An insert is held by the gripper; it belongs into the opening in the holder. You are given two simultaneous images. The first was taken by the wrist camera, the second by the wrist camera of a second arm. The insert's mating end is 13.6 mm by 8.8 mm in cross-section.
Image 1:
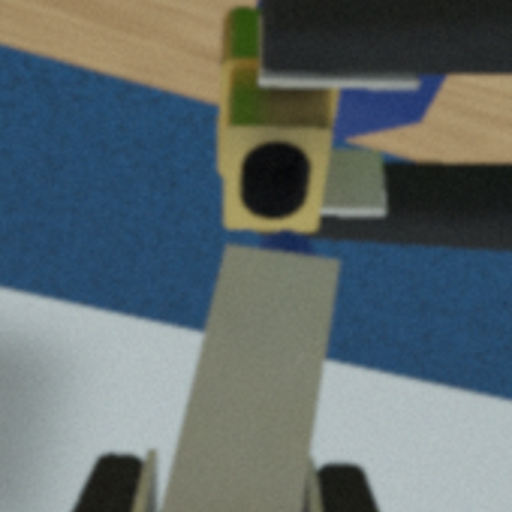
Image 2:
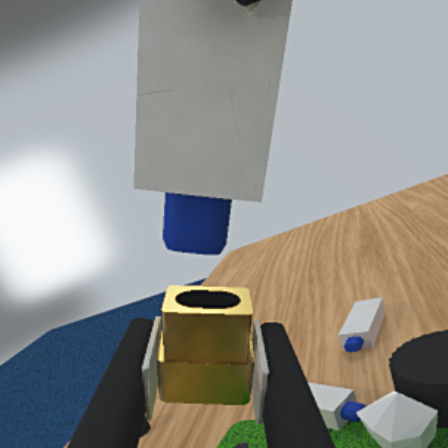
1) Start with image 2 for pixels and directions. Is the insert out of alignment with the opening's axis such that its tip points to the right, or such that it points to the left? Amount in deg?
Left, 4°
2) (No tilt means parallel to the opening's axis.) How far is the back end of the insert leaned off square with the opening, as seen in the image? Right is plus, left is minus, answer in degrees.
4°
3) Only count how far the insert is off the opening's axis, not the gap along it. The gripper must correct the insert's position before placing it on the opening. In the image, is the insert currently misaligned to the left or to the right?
To the left
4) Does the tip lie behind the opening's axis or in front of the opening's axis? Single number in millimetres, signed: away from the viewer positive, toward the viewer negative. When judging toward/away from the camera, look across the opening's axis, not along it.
-2
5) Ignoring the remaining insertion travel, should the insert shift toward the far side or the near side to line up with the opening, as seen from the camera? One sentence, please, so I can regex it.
It should shift toward the far side.
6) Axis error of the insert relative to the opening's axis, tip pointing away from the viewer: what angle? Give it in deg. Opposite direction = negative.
-8
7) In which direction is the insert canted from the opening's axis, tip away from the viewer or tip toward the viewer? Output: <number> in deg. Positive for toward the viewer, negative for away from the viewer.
8
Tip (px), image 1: [286, 259]
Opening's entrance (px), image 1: [274, 182]
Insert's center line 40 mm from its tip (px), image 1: [242, 481]
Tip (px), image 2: [193, 250]
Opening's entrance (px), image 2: [207, 299]
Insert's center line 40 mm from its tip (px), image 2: [215, 15]
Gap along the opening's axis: 12 mm
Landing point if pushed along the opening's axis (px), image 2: [192, 302]
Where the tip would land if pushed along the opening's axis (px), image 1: [287, 199]
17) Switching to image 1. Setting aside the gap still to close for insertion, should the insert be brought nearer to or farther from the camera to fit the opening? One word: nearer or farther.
nearer
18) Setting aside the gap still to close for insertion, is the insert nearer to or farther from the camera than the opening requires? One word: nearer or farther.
farther
